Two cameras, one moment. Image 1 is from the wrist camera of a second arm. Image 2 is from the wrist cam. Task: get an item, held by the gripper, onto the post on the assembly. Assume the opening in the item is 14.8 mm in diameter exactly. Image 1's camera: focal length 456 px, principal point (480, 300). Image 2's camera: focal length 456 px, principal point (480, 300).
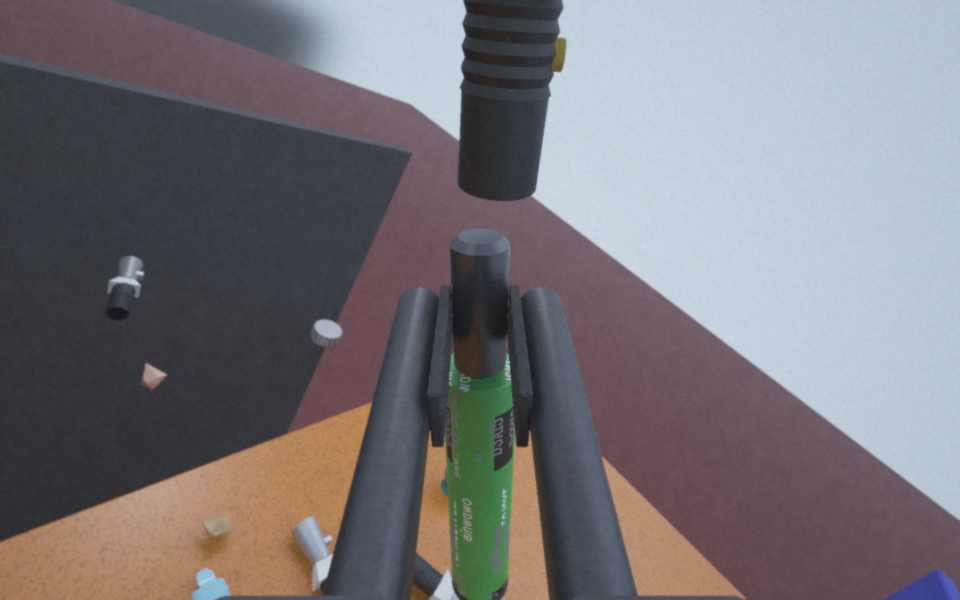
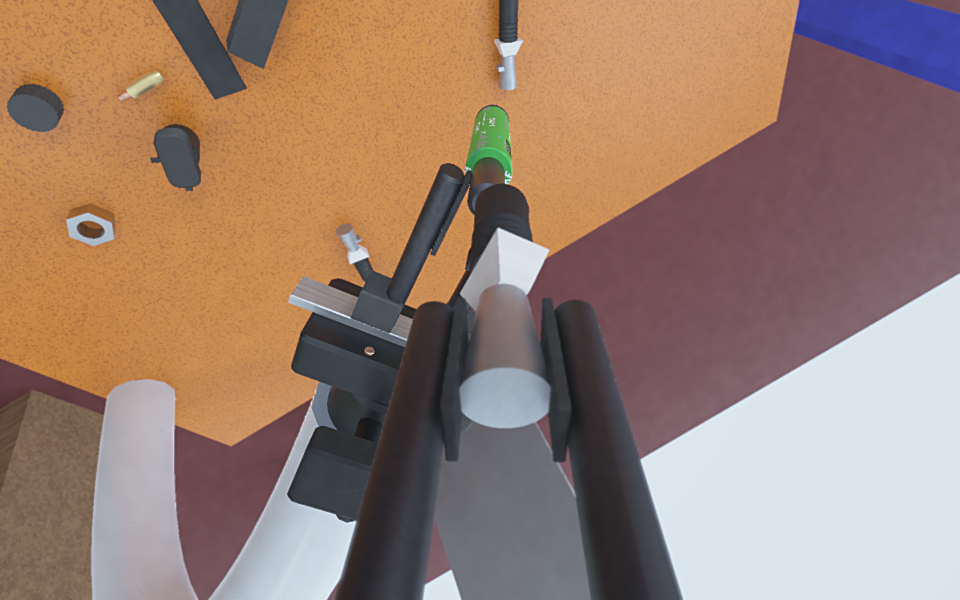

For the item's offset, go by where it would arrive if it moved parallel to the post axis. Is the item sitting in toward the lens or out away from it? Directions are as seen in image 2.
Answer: in
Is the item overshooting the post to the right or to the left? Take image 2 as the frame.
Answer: right
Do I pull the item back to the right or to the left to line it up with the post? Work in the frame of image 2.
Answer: left
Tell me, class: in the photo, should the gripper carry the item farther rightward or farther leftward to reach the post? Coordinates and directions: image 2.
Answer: It should carry it farther leftward.
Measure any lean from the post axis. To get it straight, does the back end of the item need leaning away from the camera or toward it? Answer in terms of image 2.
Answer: Toward the camera
